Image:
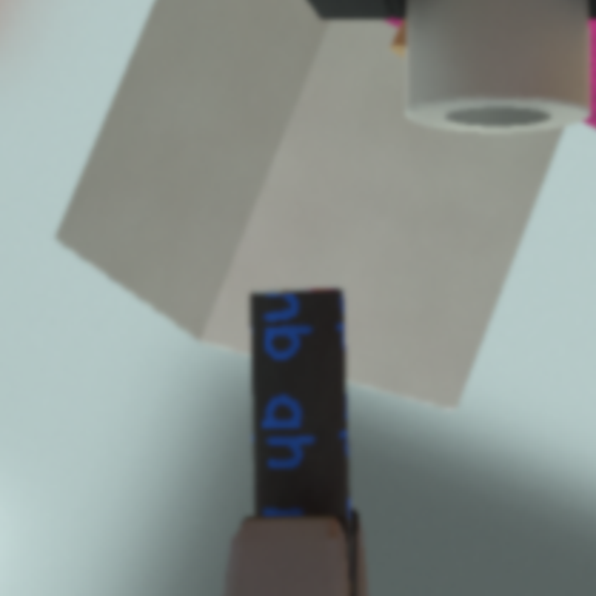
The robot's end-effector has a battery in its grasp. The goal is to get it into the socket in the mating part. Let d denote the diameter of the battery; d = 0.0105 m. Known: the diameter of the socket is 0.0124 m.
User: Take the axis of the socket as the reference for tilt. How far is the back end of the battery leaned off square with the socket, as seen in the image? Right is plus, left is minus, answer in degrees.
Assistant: 3°
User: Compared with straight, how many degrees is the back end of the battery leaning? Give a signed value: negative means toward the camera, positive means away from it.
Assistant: +3°
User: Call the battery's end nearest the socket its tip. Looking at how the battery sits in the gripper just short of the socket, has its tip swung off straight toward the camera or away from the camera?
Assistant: Its tip has swung 3° toward the camera.
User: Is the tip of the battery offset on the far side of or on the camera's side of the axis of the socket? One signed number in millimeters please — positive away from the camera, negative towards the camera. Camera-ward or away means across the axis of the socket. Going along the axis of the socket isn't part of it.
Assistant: 2.4
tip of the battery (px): [297, 289]
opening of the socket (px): [498, 117]
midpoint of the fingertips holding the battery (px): [303, 513]
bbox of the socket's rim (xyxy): [444, 107, 551, 126]
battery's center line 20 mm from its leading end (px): [301, 471]
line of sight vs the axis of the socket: 80 deg
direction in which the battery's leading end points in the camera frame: [-0.04, -0.99, 0.11]
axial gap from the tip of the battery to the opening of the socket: 19.4 mm
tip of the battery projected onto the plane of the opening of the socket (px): [301, 118]
